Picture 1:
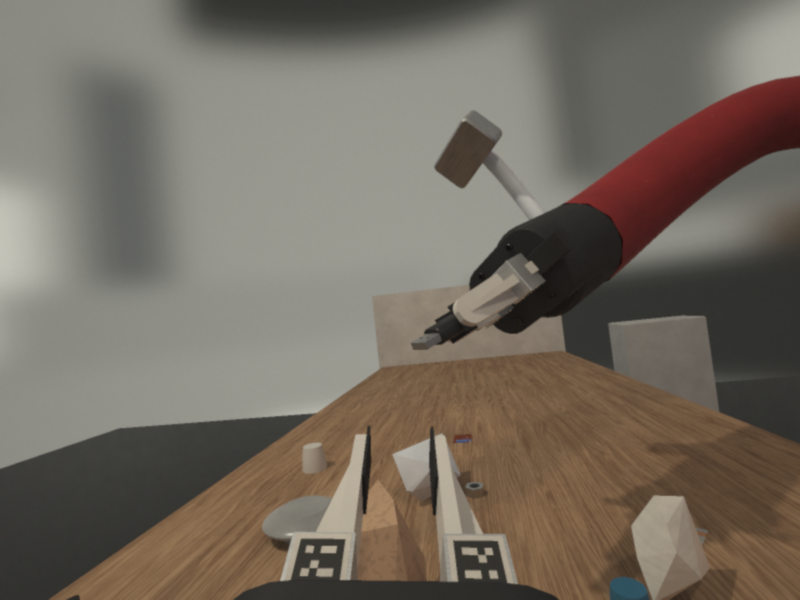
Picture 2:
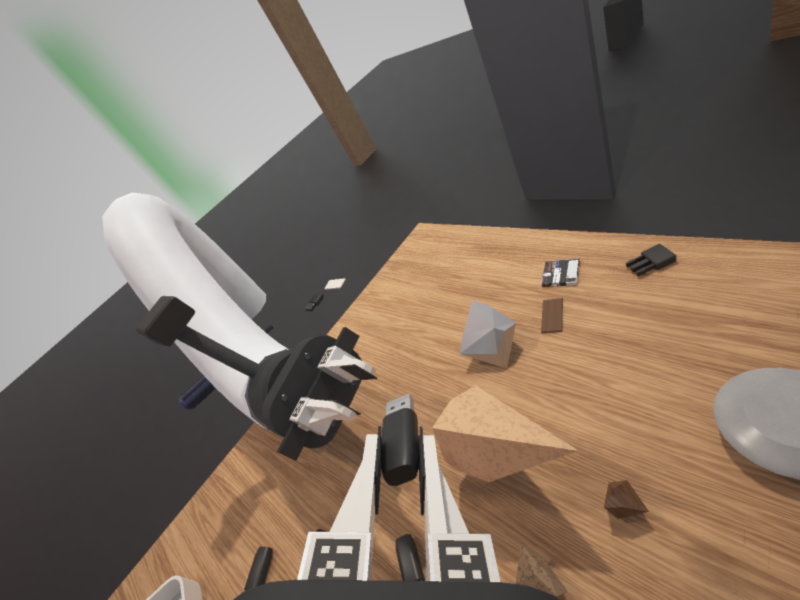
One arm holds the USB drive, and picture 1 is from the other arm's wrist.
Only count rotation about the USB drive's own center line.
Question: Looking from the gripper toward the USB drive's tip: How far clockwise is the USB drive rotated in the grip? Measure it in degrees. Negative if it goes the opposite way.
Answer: -28
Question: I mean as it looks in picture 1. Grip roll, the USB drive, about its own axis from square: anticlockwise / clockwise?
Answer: Clockwise
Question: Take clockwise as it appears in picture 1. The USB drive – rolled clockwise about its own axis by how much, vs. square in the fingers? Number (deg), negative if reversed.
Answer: 28
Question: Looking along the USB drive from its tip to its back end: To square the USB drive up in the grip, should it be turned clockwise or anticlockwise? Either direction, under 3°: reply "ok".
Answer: Anticlockwise
